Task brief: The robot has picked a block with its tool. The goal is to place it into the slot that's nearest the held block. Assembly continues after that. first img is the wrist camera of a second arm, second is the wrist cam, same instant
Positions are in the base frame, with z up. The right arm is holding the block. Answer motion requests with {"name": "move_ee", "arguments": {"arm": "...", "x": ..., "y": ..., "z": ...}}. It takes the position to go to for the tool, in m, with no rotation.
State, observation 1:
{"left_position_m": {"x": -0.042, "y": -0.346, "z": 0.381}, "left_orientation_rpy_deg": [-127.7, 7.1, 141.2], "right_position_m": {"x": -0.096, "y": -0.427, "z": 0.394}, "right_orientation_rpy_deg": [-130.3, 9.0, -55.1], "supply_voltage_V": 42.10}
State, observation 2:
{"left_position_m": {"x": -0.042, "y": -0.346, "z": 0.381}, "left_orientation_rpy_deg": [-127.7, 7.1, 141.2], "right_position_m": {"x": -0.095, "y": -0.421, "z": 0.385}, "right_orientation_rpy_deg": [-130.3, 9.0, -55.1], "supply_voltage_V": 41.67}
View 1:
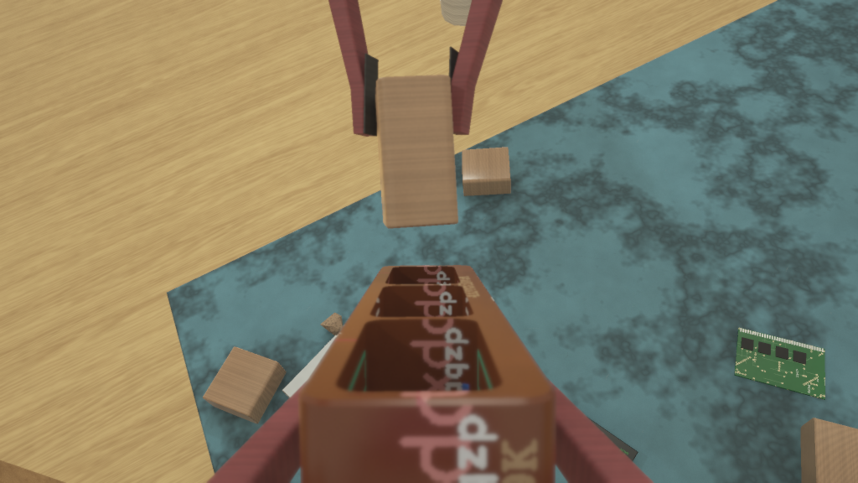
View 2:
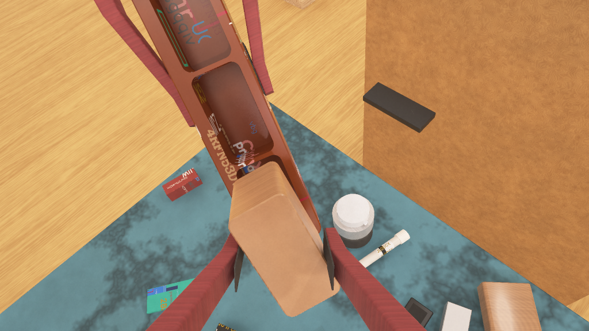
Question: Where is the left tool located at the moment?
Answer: {"x": -0.042, "y": -0.346, "z": 0.381}
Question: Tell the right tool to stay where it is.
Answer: {"name": "move_ee", "arguments": {"arm": "right", "x": -0.095, "y": -0.421, "z": 0.385}}
